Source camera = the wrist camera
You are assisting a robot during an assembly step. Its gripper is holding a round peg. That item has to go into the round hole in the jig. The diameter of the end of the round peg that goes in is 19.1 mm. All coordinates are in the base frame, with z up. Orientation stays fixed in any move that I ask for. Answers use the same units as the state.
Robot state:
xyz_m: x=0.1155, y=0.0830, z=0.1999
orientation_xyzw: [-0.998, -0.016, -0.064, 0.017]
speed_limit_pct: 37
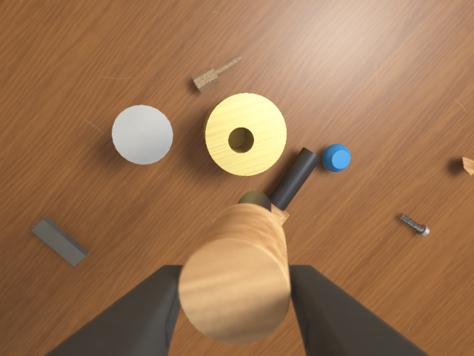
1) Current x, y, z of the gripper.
x=0.1155, y=0.0830, z=0.1999

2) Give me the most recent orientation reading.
[-0.998, -0.016, -0.064, 0.017]
